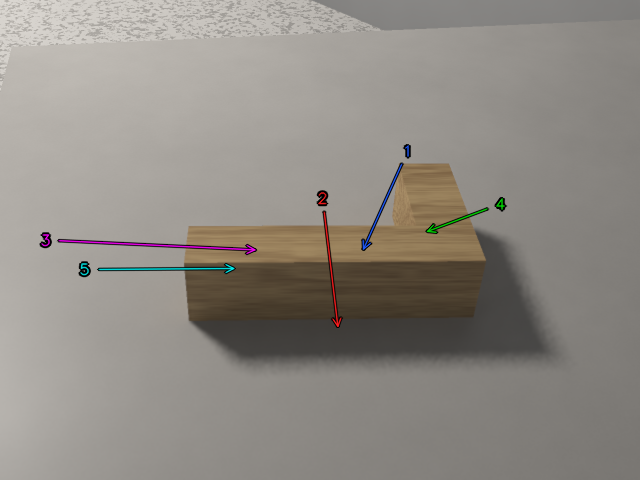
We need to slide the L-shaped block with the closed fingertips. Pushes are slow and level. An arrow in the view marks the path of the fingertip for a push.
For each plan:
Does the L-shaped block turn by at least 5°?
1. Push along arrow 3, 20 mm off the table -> No.
